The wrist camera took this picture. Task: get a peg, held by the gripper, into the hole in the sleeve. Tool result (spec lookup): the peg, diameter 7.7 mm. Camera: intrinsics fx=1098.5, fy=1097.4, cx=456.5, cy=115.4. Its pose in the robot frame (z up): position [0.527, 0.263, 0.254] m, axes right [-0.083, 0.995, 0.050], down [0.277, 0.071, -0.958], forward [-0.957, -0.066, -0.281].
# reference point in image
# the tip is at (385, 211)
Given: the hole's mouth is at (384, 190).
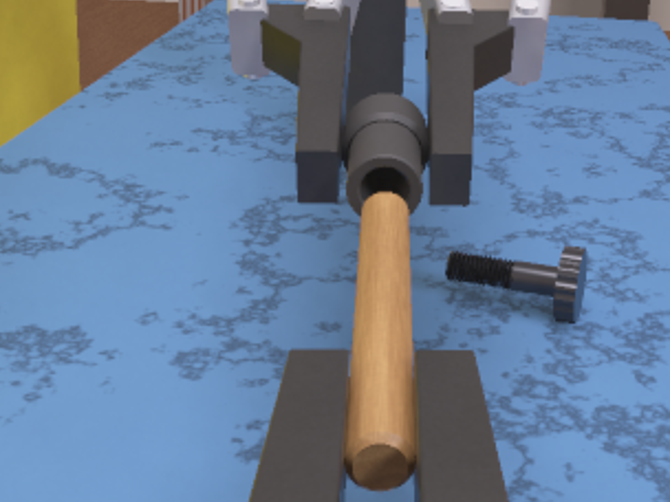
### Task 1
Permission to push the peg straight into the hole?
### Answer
Yes. It's lined up and straight, so slide it straight in.
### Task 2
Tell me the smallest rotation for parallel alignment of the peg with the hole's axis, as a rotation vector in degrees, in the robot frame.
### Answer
[0, 0, 0]
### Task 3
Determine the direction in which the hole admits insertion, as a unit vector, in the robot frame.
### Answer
[-0.99, -0.14, 0.06]
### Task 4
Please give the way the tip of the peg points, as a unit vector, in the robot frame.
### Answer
[-0.99, -0.14, 0.05]
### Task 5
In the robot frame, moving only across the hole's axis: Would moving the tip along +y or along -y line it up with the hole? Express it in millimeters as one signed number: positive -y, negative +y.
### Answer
0
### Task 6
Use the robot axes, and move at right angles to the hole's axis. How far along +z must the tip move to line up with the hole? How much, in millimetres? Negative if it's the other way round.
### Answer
0
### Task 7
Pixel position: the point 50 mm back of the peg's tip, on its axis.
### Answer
(381, 387)
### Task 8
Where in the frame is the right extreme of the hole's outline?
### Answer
(408, 191)
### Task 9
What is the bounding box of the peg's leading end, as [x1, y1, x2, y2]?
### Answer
[366, 195, 403, 228]
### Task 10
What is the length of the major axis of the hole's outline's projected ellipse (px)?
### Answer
49 px
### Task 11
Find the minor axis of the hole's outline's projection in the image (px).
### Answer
44 px
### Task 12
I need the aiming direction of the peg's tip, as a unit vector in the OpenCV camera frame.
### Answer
[-0.05, -0.33, 0.94]
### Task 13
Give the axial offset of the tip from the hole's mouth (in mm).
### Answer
8 mm
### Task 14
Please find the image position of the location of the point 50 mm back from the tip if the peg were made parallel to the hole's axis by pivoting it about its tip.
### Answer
(381, 390)
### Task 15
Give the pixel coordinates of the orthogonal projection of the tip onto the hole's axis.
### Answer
(384, 211)
